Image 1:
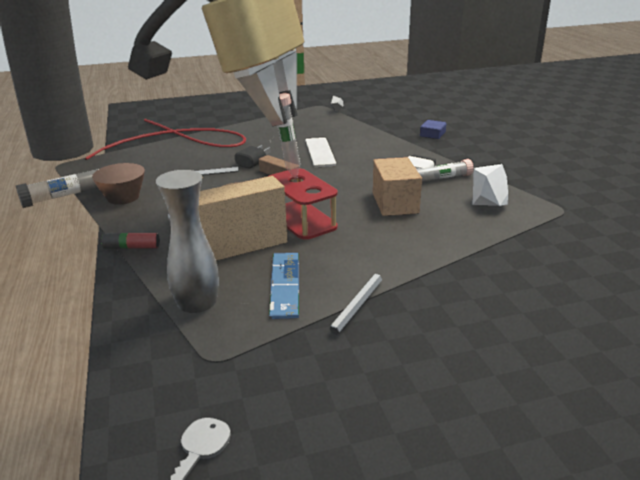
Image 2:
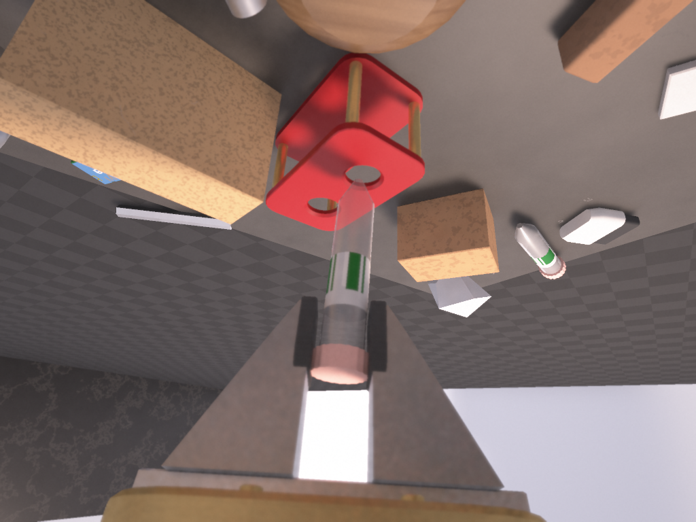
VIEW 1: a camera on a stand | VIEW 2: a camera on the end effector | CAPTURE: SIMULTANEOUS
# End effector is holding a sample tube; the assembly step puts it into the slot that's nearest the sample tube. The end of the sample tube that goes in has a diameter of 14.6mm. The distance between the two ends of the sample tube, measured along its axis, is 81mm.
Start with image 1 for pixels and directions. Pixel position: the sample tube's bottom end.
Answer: (295, 177)
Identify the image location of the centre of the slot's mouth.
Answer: (296, 178)
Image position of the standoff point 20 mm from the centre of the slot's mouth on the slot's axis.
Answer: (295, 159)
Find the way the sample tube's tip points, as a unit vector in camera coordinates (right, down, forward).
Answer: [0.16, 0.86, 0.48]
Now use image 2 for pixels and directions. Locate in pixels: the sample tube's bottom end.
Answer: (358, 181)
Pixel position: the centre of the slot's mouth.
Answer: (362, 178)
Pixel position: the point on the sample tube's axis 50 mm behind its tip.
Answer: (347, 286)
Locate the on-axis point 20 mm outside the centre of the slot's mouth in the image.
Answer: (360, 220)
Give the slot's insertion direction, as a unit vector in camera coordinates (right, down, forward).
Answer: [0.06, -0.91, 0.41]
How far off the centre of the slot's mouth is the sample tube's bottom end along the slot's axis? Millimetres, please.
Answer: 1.7 mm
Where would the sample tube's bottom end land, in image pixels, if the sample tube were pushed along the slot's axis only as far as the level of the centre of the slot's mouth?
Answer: (358, 178)
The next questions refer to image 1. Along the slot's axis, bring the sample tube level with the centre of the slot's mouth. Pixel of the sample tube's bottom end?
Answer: (295, 179)
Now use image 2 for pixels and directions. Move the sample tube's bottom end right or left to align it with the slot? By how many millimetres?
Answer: right, 1.7 mm
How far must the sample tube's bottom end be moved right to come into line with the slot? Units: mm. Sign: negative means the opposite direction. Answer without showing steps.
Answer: 1.7
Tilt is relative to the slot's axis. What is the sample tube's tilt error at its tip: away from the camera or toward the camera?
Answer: The tip is off by 7.8° away from the camera.
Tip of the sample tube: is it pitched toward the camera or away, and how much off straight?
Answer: Away, 7.8°
